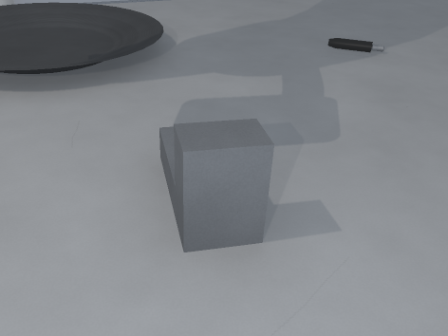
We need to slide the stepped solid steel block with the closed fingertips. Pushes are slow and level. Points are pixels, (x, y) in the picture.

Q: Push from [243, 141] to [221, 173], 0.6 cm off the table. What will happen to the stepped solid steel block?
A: It slides, and turns counterclockwise by about 25° (seen from above).
